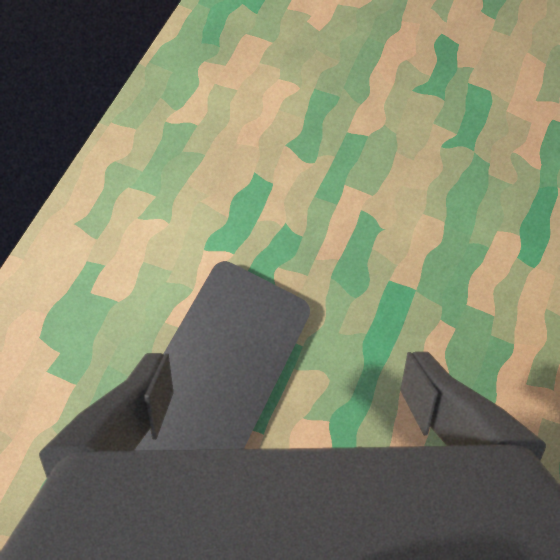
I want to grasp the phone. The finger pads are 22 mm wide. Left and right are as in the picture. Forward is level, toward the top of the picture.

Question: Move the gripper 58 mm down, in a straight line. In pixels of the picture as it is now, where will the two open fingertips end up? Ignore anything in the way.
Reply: (196, 368) and (367, 367)

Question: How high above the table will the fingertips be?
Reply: 35 mm

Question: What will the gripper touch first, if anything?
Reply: Nothing
